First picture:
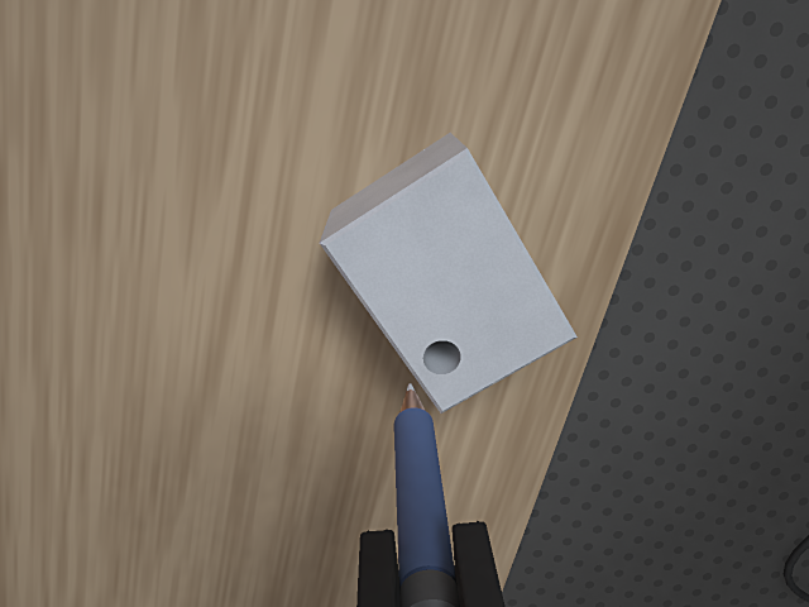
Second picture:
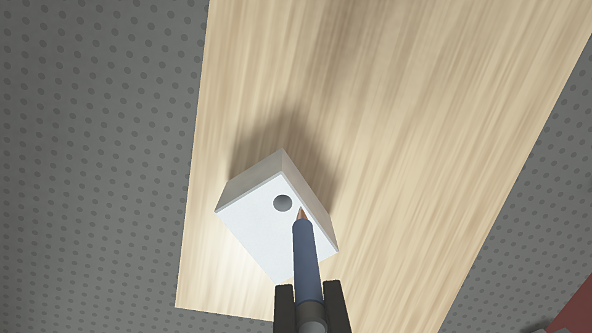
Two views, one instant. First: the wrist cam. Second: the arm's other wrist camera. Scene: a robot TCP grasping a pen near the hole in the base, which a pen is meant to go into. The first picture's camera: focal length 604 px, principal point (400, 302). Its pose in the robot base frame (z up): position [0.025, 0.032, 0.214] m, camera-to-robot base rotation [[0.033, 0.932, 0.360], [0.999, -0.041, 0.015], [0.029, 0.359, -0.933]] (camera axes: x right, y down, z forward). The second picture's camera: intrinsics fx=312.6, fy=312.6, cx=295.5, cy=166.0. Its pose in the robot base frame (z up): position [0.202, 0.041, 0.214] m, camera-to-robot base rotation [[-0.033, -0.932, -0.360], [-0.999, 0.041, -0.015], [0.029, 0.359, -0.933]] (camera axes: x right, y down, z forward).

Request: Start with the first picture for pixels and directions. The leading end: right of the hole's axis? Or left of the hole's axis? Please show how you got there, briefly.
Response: Leading end at (410, 385), hole at (441, 357)
Gap along the axis ≈ 11.5 mm
Pushed straight in, it lands at (408, 367)
Its miss has a component of 34.5 px left
Scale that way ≈ 3.13 px/mm
Offset = 34.5 / 3.13 = 11.0 mm
=> left
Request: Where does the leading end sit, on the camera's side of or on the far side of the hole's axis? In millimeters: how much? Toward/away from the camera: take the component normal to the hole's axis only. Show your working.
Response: The first picture: leading end at (410, 385), hole at (441, 357)
The second picture: leading end at (300, 207), hole at (282, 203)
Let g be the gap along the axis, d the offset away from the first picture's camera, and s the offset to the right in the first picture
s ≈ -11.0 mm
In the first picture it looks 6.2 mm out along the axis: 0.45 g + 0.89 d + 0.06 s = 6.2
In the second picture it looks 2.0 mm out along the axis: 0.47 g - 0.87 d + 0.16 s = 2.0
Solving: g = 11.5 mm, d = 1.9 mm
=> 1.9 mm to the far side
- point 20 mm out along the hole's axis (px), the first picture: (448, 388)
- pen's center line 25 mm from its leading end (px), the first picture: (414, 431)
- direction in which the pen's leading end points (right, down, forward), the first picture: [-0.03, -0.36, 0.93]
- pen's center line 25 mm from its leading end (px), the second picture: (302, 230)
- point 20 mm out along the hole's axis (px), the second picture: (282, 220)
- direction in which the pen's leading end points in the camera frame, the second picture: [-0.03, -0.36, 0.93]
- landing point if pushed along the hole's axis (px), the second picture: (299, 198)
